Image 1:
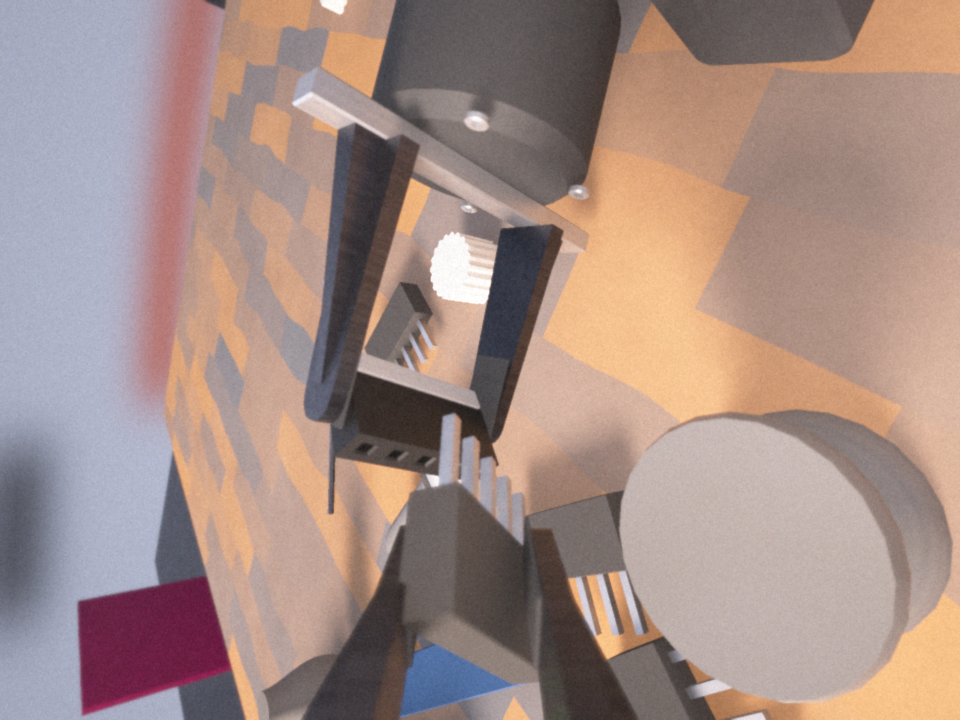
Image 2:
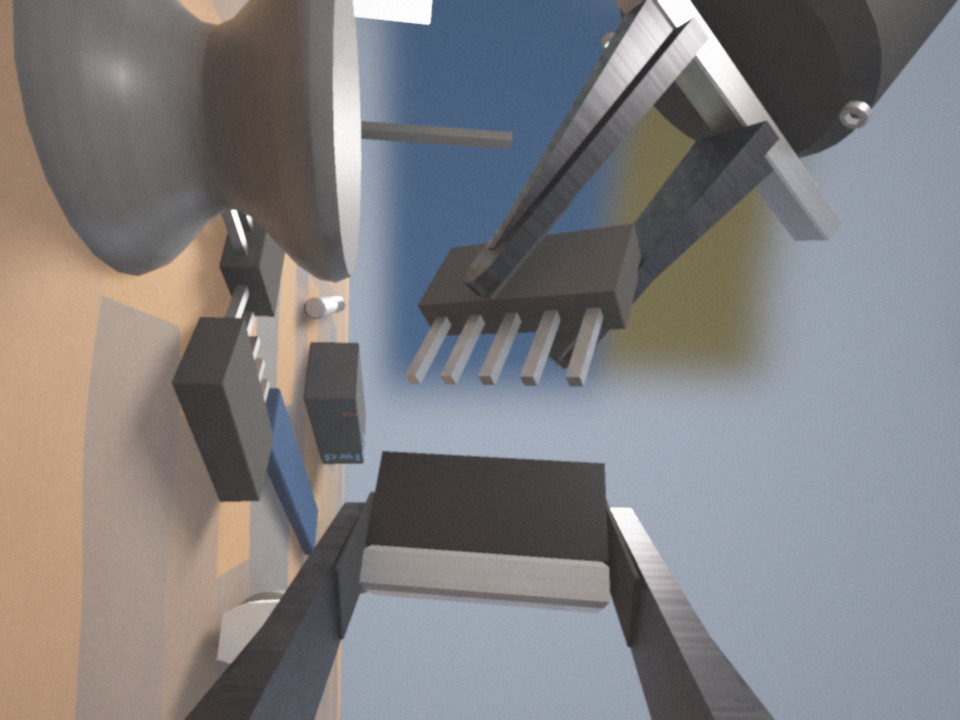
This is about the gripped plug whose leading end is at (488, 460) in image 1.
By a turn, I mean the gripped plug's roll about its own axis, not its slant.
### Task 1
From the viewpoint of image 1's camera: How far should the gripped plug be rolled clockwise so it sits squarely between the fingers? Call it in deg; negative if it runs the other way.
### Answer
+26
